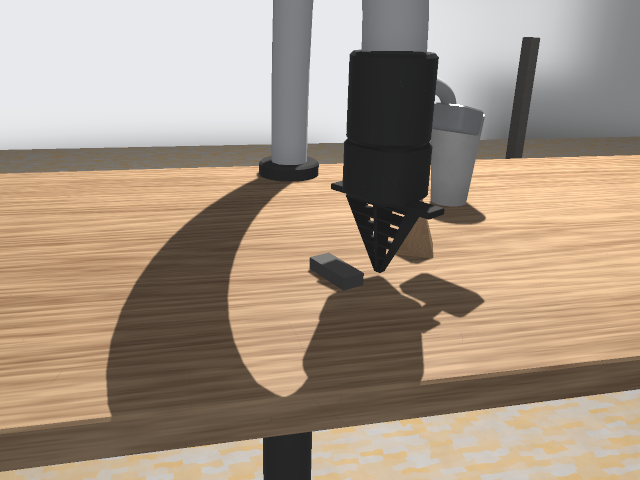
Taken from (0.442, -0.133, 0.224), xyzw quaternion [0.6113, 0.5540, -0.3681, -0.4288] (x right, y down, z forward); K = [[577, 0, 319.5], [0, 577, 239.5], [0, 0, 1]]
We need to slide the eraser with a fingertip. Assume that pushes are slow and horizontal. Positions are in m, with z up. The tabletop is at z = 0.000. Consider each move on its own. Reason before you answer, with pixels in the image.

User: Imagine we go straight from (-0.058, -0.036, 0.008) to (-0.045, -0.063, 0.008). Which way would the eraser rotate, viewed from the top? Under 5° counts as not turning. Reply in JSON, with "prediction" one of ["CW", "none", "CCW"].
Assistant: Center of mass: (335, 270)
Path: (353, 259) to (327, 265)
Looking along the push, its line passes 0.009 m right of the center of mass.
Pushing on the right turns it counterclockwise.
Answer: {"prediction": "CCW"}

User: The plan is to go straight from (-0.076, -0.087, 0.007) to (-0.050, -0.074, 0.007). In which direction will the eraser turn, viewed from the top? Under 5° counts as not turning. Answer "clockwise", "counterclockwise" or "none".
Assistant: Center of mass: (335, 270)
Path: (299, 254) to (315, 265)
Looking along the push, its line passes 0.010 m right of the center of mass.
Pushing on the right turns it counterclockwise.
Answer: counterclockwise
